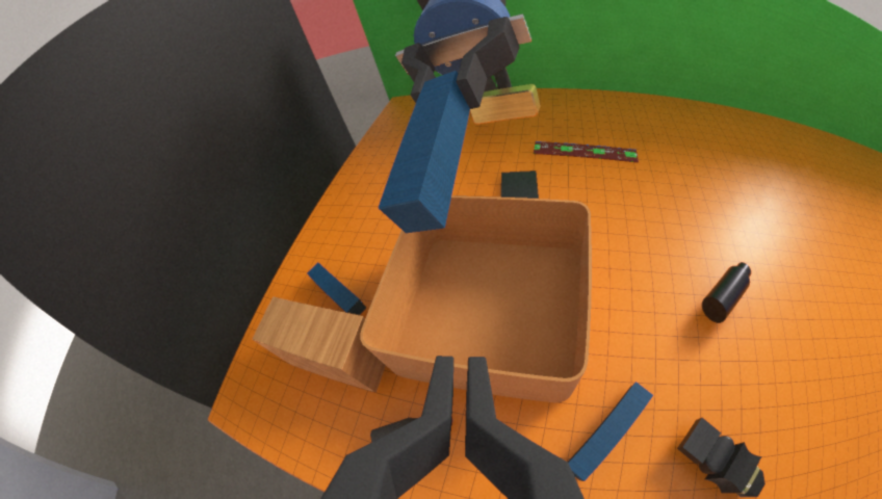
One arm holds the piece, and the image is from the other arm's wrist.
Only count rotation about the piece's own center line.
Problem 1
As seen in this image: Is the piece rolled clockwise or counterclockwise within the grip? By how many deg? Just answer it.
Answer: 4° counterclockwise
